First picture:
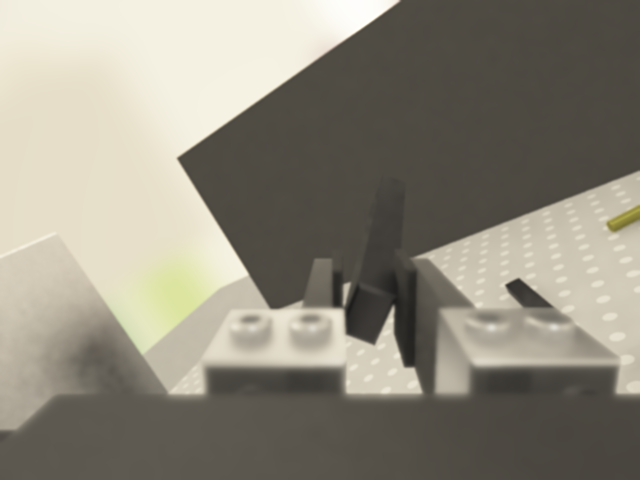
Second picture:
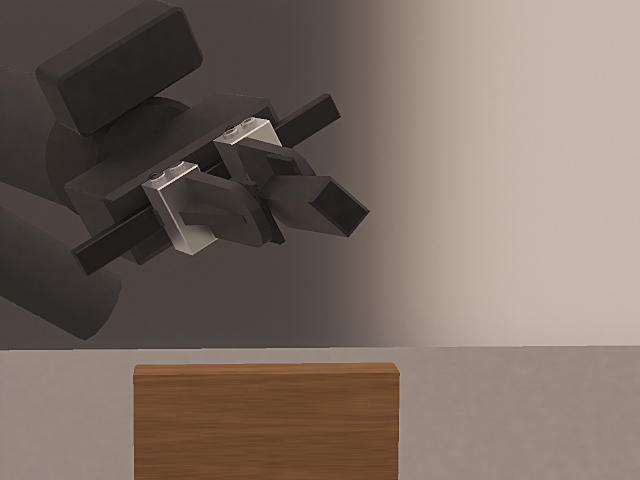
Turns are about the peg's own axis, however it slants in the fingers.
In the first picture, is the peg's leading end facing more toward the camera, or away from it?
Away
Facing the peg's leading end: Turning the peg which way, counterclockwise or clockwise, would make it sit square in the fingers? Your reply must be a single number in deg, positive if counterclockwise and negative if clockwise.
-19
